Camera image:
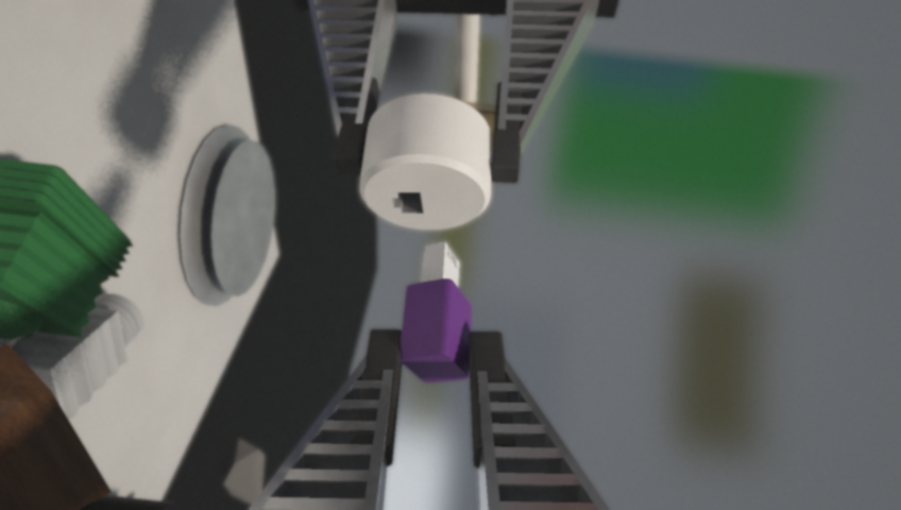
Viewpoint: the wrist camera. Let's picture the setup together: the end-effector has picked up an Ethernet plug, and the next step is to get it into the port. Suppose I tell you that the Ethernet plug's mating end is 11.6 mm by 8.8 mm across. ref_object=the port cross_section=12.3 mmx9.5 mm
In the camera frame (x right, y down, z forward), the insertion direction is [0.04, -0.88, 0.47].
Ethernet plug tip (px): (442, 253)
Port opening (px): (410, 203)
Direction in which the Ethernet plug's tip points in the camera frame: [0.05, -0.82, 0.57]
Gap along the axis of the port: 17.3 mm
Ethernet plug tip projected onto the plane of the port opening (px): (445, 205)
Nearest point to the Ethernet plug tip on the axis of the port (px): (406, 250)
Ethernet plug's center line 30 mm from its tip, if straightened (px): (437, 347)
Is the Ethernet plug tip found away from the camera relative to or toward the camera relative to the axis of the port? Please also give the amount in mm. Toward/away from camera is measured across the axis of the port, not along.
Away, 0.2 mm
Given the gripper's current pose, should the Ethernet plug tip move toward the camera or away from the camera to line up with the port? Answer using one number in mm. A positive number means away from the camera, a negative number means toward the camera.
-0.2
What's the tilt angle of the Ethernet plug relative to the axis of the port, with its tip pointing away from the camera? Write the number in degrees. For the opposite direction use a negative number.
7
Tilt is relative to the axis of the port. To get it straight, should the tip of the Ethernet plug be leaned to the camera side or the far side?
Lean it 7° to the camera side.
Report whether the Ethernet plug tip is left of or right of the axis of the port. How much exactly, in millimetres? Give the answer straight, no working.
Right, 11.1 mm
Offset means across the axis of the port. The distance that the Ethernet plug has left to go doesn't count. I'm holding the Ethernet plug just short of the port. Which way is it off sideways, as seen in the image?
Right.
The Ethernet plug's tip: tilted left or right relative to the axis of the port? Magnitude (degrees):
Right, 1 deg
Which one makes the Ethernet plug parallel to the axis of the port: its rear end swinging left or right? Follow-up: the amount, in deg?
Right, 1 deg
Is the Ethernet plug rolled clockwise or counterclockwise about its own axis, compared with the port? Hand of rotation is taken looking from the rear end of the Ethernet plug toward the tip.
Counterclockwise
